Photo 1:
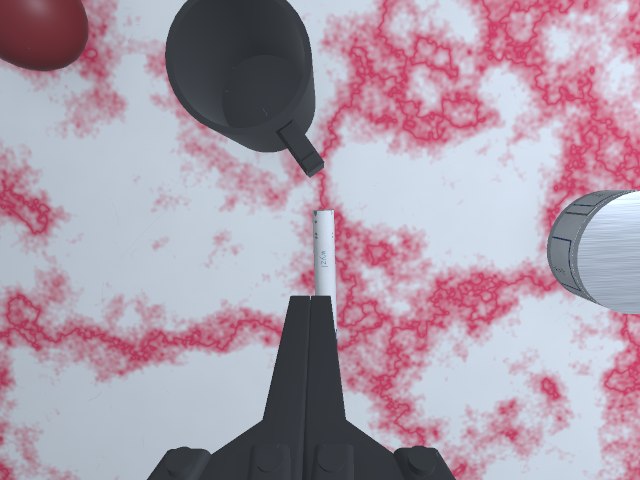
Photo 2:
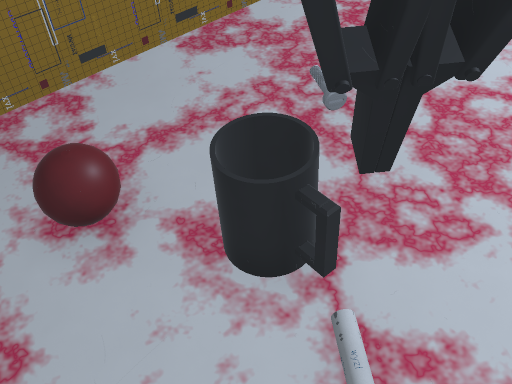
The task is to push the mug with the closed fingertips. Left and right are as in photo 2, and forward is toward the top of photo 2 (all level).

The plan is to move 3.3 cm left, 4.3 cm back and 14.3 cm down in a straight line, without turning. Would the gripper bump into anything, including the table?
No
